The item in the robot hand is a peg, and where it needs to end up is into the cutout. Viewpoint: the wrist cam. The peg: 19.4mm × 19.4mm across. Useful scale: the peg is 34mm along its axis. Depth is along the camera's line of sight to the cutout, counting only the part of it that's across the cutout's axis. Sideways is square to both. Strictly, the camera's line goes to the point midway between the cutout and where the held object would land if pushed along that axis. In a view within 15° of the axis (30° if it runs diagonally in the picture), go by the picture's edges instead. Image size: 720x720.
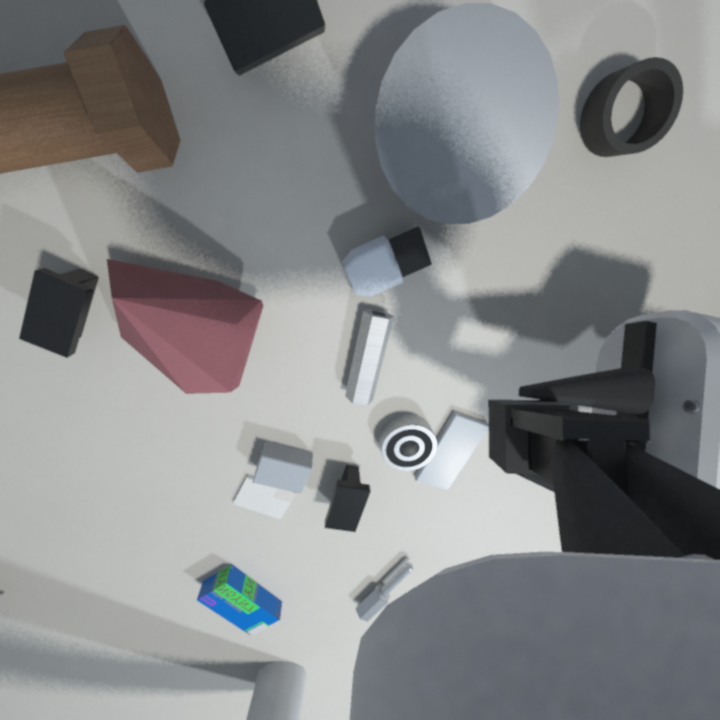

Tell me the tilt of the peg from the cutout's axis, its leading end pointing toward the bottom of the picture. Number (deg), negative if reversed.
3
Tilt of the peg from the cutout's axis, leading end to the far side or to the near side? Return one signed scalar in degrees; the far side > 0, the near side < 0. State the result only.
-1
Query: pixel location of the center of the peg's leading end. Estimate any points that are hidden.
[543, 440]
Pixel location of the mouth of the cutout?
[541, 439]
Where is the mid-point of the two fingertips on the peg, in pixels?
[585, 451]
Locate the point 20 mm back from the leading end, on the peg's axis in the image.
[575, 450]
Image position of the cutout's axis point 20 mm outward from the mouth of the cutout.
[570, 452]
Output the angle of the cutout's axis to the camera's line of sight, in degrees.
22
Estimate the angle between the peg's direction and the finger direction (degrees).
26
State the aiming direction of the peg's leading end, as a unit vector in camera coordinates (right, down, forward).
[0.07, 0.08, 0.99]
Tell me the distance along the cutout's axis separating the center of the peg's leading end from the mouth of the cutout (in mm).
1.5
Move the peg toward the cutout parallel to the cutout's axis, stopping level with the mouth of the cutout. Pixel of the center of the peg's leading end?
[541, 439]
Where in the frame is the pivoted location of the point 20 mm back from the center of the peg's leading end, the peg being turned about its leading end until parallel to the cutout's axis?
[573, 453]
